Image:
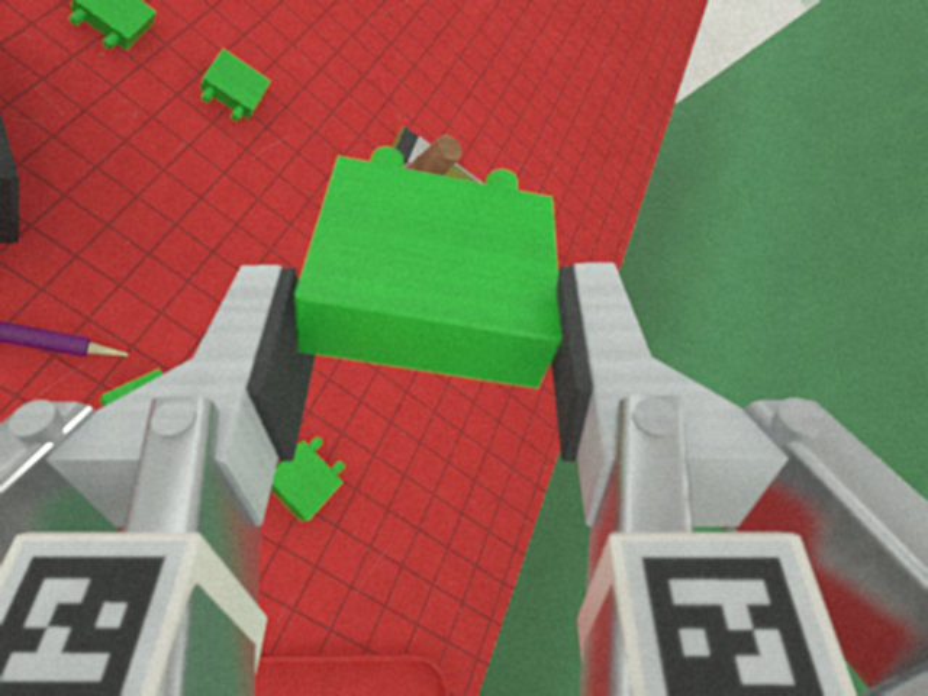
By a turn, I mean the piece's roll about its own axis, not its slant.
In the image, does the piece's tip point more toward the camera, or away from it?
away
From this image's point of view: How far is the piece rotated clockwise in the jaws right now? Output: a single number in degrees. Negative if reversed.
12
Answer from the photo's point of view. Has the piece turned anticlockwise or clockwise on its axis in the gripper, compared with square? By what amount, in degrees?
clockwise, 12°
